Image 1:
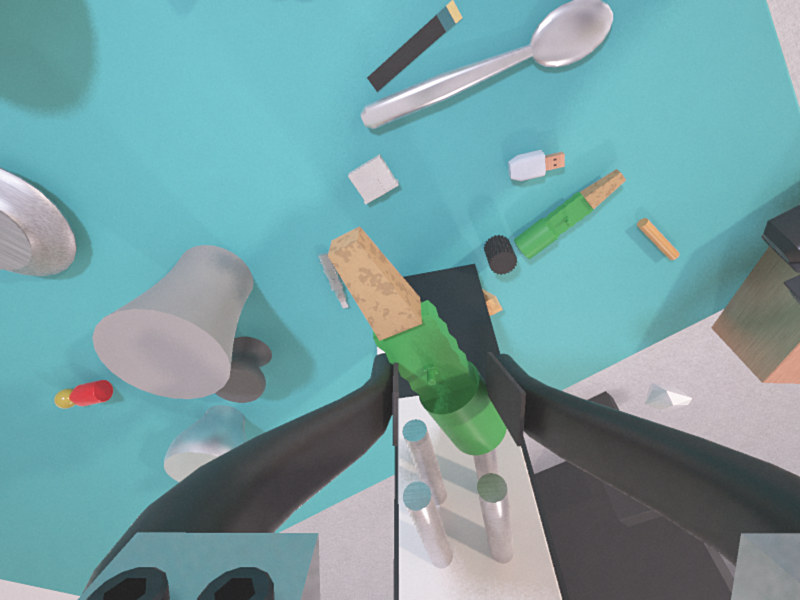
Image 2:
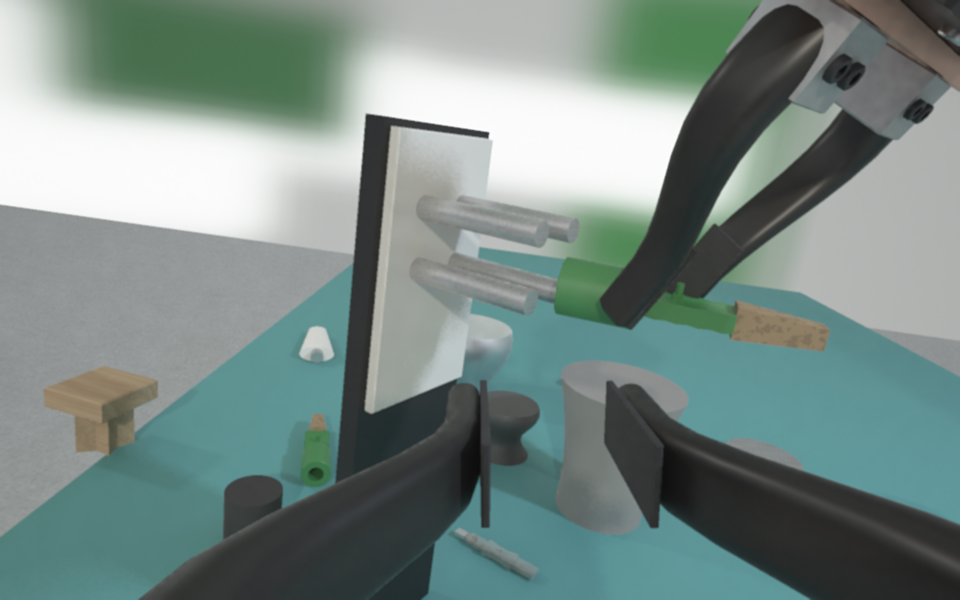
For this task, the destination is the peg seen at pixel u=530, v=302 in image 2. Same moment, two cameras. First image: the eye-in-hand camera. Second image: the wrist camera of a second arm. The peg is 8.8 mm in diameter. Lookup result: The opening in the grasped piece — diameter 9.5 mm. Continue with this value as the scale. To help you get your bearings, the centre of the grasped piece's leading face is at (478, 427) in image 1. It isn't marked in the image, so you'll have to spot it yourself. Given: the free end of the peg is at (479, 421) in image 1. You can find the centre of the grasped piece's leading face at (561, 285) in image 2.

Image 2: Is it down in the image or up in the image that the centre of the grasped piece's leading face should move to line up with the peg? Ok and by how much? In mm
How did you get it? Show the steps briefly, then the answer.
Leading end at (561, 285), peg at (530, 302)
Gap along the axis ≈ 9.2 mm
Pushed straight on, it lands at (536, 278)
Its miss has a component of 25.0 px up in the image
Scale that way ≈ 3.12 px/mm
Offset = 25.0 / 3.12 = 8.0 mm
Answer: 8.0 mm down

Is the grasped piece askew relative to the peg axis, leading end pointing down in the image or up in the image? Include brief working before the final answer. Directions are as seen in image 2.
Leading end at (561, 285)
50 mm back along its center line: (730, 318)
If it were straight, that would be at (725, 330)
The difference has a component of 13.4 px up in the image
At about 3.59 px/mm, that's 13.4 / 3.59 = 3.7 mm
Its rear end leans asin(3.7 / 50) = 4° that way, so its leading end points down in the image
Answer: down

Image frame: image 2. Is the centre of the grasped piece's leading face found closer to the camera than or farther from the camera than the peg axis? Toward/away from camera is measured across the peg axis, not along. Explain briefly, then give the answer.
Image 2: leading end at (561, 285), peg at (530, 302)
Image 1: leading end at (478, 427), peg at (479, 421)
Let g be the gap along the axis, d the offset away from image 2's camera, and s the offset downward in image 2
s ≈ -8.0 mm
In image 2 it looks 7.5 mm out along the axis: 0.89 g + 0.45 d + 0.01 s = 7.5
In image 1 it looks -0.6 mm across the axis (right is positive): -0.97 d + 0.24 s = -0.6
Solving: g = 9.2 mm, d = -1.4 mm
Answer: closer

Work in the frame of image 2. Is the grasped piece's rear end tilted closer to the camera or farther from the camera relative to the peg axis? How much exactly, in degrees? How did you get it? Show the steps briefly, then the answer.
If it were straight, the grasped piece would be seen about 66° from end-on
It's seen about 81° from end-on
Its rear end leans 81 - 66 = 15° farther from the camera, so its leading end points closer to the camera
Answer: 15 deg farther
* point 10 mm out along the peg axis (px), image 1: (476, 403)
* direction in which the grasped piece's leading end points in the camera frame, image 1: [0.48, 0.69, 0.55]
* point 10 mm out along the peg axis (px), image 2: (558, 311)
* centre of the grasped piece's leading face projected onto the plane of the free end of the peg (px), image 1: (481, 443)
